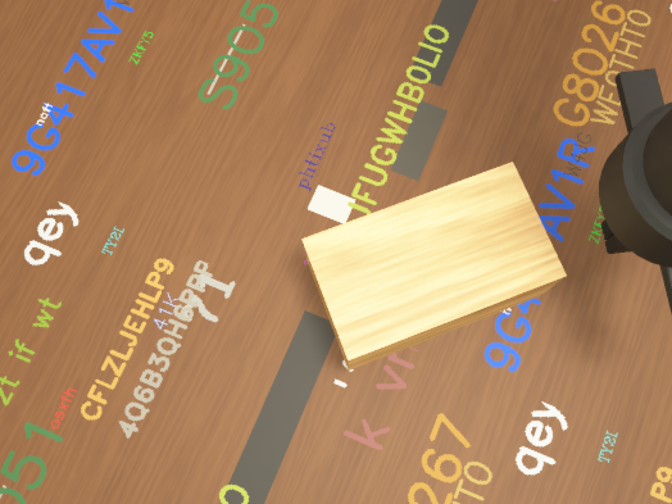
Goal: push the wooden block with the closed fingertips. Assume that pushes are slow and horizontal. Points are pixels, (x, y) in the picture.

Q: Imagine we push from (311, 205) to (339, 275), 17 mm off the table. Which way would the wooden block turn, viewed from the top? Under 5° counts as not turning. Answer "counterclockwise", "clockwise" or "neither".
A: counterclockwise
